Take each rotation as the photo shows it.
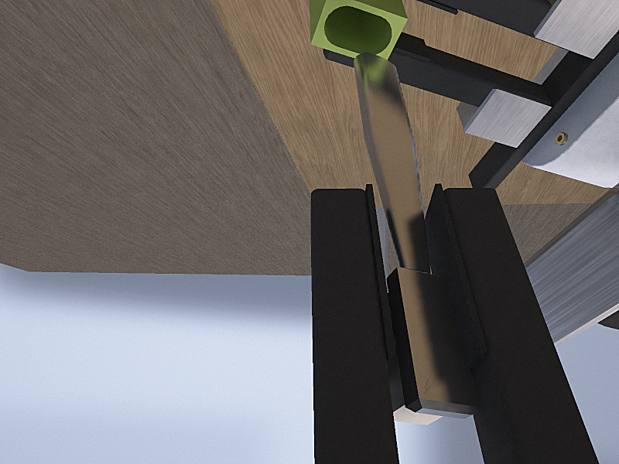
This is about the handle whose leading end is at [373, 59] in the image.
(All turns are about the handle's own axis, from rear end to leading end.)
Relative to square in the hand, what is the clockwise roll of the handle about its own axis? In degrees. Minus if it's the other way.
+21
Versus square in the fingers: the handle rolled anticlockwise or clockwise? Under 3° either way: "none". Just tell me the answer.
clockwise
